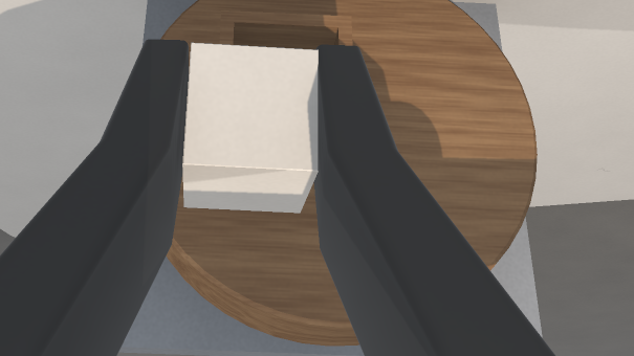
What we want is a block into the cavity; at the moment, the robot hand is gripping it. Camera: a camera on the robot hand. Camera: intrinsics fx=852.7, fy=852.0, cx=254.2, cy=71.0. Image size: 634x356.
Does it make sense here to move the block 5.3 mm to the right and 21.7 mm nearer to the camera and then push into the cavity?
No. That move goes the wrong way. Tilt the block's tail end 5° further from the camera, pivoting on its leading end. Move the block 5.3 mm to the right and 21.7 mm further from the camera. Then slide it straight in.
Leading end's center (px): (244, 155)
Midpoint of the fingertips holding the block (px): (250, 91)
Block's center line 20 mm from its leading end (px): (252, 108)
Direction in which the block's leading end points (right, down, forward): [-0.07, 0.41, 0.91]
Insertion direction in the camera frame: [-0.04, 0.50, 0.86]
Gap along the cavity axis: 8.3 mm
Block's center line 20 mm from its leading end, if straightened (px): (249, 96)
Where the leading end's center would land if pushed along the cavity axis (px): (242, 175)
